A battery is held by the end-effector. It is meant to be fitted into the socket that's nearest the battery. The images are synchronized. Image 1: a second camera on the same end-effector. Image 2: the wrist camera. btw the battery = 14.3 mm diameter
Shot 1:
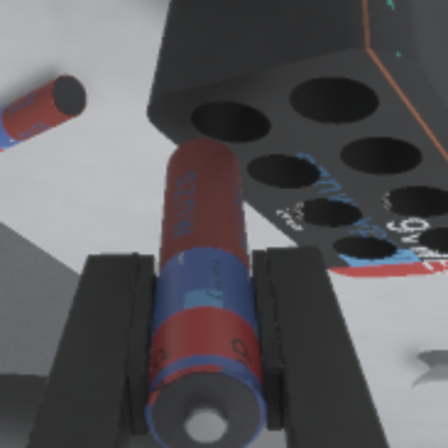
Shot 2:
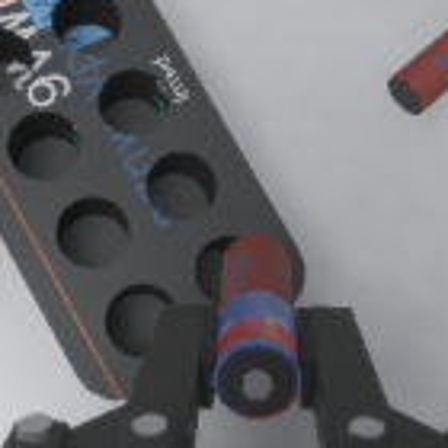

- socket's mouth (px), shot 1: (230, 123)
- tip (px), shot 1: (203, 170)
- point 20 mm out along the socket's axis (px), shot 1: (220, 220)
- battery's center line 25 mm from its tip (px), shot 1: (204, 263)
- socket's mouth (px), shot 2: (230, 271)
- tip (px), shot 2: (256, 264)
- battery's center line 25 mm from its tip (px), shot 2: (257, 314)
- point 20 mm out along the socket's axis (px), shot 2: (243, 257)
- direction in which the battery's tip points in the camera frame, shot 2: [0.00, -0.33, 0.94]
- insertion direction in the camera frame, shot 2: [-0.16, 0.20, 0.97]
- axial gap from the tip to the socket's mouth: 10.7 mm
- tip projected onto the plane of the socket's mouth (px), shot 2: (249, 271)
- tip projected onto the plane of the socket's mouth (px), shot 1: (209, 121)

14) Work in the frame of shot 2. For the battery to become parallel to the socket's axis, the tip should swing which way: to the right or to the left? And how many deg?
8.1° left

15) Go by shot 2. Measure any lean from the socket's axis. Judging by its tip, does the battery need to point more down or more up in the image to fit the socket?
down

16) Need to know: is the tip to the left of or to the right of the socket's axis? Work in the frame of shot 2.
right

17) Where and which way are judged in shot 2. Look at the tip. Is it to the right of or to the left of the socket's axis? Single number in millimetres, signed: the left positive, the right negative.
-4.4
